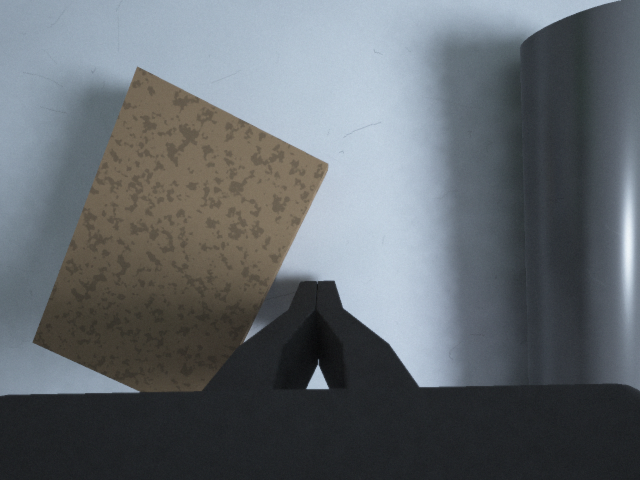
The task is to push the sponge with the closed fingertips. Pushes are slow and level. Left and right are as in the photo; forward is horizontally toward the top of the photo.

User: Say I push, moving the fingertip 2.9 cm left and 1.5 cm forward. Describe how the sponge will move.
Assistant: It slides along with almost no turn.

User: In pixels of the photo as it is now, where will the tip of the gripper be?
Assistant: [242, 266]
